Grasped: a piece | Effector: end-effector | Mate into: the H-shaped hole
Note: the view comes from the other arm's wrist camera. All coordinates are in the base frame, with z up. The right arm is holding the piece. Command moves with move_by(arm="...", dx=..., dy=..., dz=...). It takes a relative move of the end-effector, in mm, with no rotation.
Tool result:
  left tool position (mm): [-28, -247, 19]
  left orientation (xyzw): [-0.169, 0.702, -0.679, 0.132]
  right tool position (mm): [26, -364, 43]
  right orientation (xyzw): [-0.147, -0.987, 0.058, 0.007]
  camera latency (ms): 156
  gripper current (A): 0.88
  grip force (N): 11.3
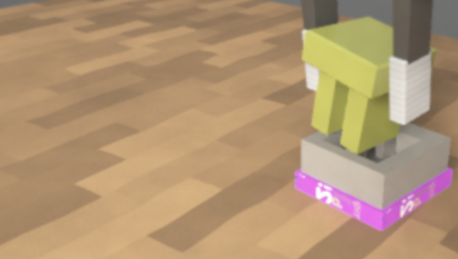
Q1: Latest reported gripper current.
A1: 0.88 A
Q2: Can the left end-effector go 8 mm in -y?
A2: move_by(arm="left", dx=0, dy=-8, dz=0)
